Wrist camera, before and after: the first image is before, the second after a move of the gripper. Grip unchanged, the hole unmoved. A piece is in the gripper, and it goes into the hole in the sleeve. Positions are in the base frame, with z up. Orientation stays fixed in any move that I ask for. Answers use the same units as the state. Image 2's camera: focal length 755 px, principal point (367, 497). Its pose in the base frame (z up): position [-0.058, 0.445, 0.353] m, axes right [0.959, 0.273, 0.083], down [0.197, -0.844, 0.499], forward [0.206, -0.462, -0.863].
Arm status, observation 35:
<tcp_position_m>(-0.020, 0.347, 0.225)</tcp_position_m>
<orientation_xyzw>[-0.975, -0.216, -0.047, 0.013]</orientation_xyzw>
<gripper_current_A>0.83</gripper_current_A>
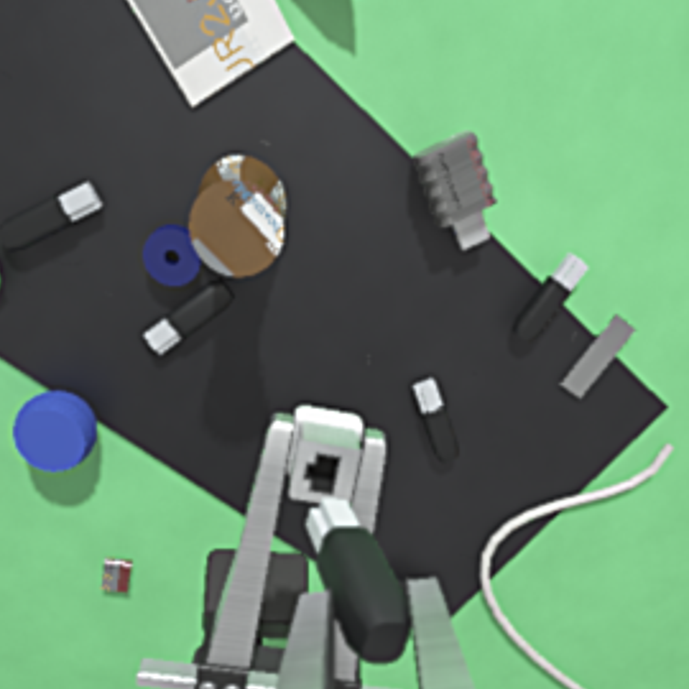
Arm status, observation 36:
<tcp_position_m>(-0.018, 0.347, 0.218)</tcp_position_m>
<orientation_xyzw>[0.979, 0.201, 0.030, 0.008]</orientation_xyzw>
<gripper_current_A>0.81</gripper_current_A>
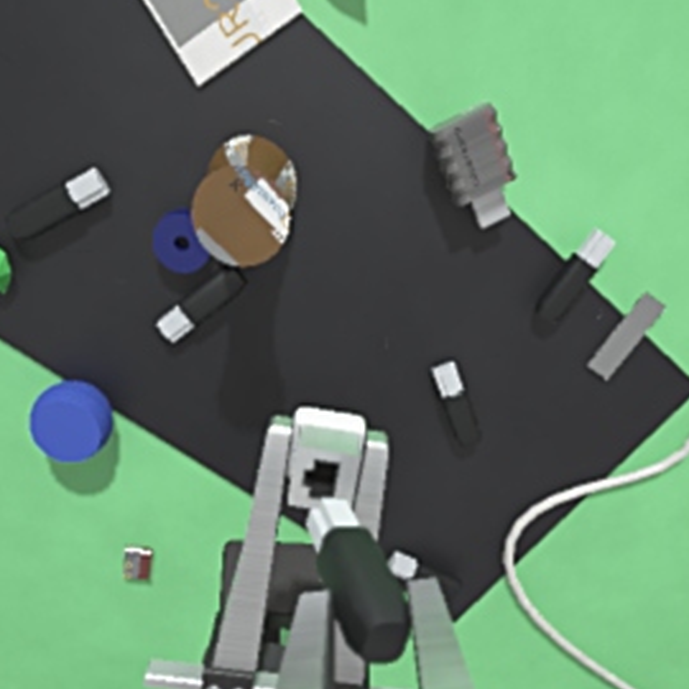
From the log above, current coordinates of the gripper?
(-0.018, 0.347, 0.218)
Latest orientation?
[0.979, 0.201, 0.030, 0.008]
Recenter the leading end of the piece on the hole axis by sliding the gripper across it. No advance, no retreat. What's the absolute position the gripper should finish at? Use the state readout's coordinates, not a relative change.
(-0.021, 0.351, 0.218)
